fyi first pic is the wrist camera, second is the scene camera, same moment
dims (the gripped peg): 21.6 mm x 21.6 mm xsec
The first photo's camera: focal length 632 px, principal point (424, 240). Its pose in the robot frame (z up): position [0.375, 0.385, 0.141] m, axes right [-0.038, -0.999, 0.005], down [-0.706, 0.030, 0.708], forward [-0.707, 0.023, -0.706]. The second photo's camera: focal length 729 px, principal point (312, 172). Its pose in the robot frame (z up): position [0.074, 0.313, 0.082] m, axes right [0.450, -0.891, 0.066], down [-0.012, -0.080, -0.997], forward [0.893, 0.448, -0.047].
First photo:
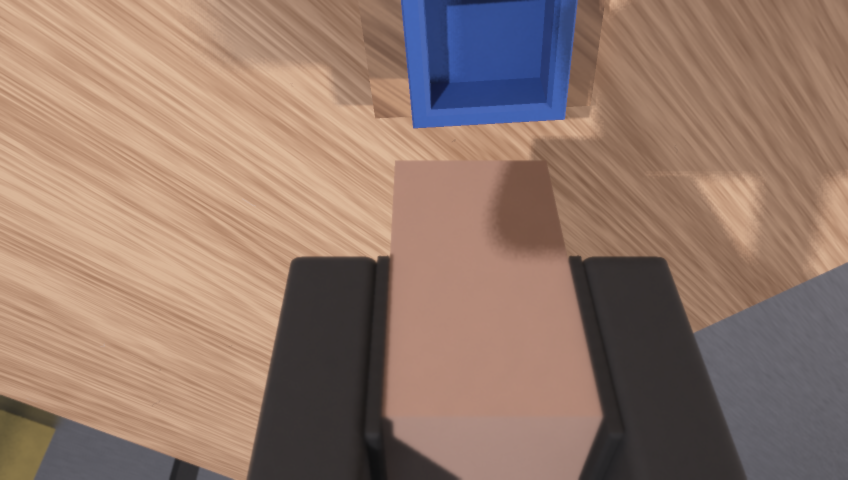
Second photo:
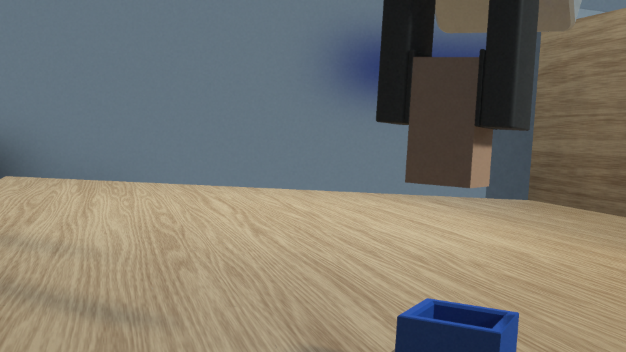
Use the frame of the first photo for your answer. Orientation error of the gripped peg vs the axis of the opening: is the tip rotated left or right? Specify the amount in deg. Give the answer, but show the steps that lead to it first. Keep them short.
Tip at (467, 215)
30 mm back along its center line: (478, 384)
If it were straight, that would be at (480, 384)
The difference has a component of 1.2 px left
At about 8.26 px/mm, that's 1.2 / 8.26 = 0.1 mm
Its back end leans asin(0.1 / 30) = 0° that way
Answer: 0 deg
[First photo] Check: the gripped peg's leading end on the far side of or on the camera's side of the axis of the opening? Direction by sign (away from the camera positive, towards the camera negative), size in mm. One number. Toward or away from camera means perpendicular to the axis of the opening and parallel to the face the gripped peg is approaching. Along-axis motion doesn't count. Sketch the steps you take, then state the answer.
The first photo: tip at (467, 215), opening at (489, 56)
The second photo: tip at (447, 184), opening at (460, 313)
Let g be the gap along the axis, d the offset away from the first photo's camera, and s the offset to the right in the first photo
s ≈ -7.0 mm
In the first photo it looks 22.8 mm out along the axis: 0.49 g + 0.87 d + 0.05 s = 22.8
In the second photo it looks 41.2 mm out along the axis: 0.98 g - 0.22 d - 0.03 s = 41.2
Solving: g = 42.4 mm, d = 2.7 mm
Answer: +2.7
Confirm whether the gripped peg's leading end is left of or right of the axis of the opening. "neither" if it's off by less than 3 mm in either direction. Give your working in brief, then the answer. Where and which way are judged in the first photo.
Tip at (467, 215), opening at (489, 56)
Gap along the axis ≈ 42.6 mm
Pushed straight in, it lands at (455, 72)
Its miss has a component of 34.9 px left
Scale that way ≈ 5.02 px/mm
Offset = 34.9 / 5.02 = 7.0 mm
Answer: Left
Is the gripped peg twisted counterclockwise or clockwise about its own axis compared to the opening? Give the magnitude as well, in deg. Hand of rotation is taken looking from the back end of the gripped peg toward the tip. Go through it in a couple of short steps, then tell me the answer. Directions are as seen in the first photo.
Across its tip, its midline runs from (397, 215) to (536, 215)
Matched to the opening, that would run from (397, 219) to (537, 212)
So it's rolled about 4° clockwise
Answer: Clockwise, 4 deg
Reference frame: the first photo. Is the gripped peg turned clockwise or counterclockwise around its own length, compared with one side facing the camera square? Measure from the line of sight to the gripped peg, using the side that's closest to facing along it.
Clockwise
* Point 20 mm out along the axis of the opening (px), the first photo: (497, 113)
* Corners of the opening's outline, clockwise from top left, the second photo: (413, 314), (434, 301), (504, 312), (490, 327)
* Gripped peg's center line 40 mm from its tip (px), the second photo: (456, 62)
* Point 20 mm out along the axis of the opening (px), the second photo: (464, 253)
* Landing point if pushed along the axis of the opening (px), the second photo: (438, 312)
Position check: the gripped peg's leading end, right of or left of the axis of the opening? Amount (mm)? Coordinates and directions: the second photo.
Left, 7.2 mm
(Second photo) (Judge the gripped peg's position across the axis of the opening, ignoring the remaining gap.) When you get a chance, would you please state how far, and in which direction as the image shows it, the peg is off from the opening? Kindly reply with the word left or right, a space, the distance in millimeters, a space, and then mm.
left 7.2 mm
